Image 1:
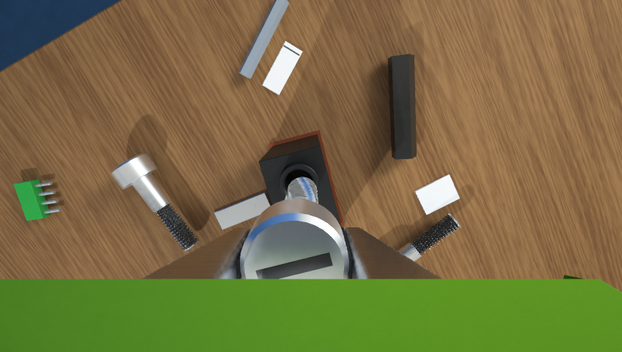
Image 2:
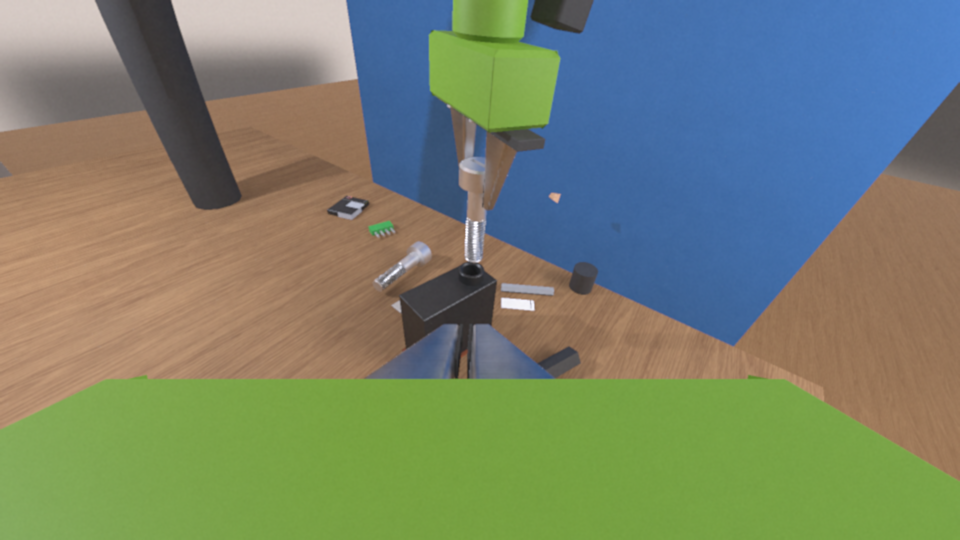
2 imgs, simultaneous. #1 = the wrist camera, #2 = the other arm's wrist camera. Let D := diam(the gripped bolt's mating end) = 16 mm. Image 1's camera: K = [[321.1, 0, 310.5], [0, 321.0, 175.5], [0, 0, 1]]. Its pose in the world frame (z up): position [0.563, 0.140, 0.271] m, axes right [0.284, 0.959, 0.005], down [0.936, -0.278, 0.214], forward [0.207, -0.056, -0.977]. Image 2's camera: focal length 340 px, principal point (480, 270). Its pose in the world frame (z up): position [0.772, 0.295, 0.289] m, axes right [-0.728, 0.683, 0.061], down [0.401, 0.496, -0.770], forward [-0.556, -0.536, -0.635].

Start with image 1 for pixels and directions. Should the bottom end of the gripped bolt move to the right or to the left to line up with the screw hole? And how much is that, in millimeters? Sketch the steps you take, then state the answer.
Leading end at (302, 190), screw hole at (298, 184)
Gap along the axis ≈ 15.2 mm
Pushed straight in, it lands at (302, 184)
Its miss has a component of 4.0 px to the right
Scale that way ≈ 1.73 px/mm
Offset = 4.0 / 1.73 = 2.3 mm
Answer: 2.3 mm left

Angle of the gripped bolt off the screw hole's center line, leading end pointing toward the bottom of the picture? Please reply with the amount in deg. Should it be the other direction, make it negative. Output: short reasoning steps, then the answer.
Leading end at (302, 190)
50 mm back along its center line: (298, 223)
If it were straight, that would be at (299, 225)
The difference has a component of 1.7 px toward the top of the picture
At about 2.48 px/mm, that's 1.7 / 2.48 = 0.7 mm
Its back end leans asin(0.7 / 50) = 1° that way, so its leading end points toward the bottom of the picture
Answer: 1
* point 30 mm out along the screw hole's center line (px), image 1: (297, 198)
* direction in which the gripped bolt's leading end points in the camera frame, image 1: [0.00, -0.20, 0.98]
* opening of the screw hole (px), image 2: (471, 269)
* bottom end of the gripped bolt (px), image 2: (473, 257)
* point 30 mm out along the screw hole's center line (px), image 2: (473, 242)
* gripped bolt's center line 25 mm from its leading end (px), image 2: (475, 233)
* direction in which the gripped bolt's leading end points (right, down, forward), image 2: [-0.07, 0.78, 0.63]
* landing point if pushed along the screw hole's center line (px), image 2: (472, 270)
